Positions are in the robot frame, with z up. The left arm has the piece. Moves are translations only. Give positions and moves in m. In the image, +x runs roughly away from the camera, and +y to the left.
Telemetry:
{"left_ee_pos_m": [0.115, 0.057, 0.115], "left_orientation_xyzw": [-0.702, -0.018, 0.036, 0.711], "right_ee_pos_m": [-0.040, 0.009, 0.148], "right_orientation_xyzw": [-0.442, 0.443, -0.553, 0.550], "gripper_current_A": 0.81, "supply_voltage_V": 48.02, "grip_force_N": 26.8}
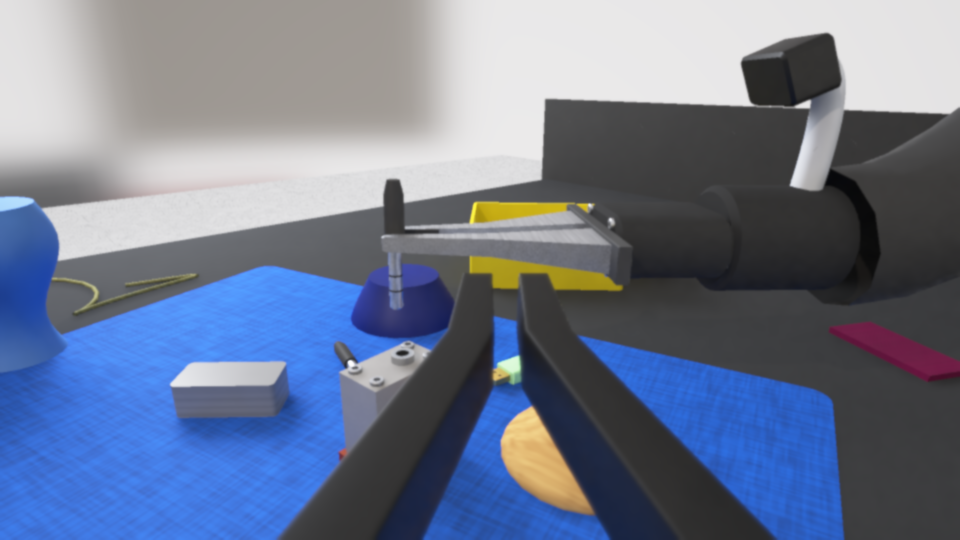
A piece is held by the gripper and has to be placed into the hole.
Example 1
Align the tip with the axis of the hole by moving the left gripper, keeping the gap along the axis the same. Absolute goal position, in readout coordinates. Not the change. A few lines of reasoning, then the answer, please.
Now at [0.115, 0.057, 0.115]
Move by [0.001, -0.002, 0.000]
x: 0.115 + 0.001 = 0.116
y: 0.057 - 0.002 = 0.055
z: 0.115 + 0.000 = 0.115
Answer: [0.116, 0.055, 0.115]
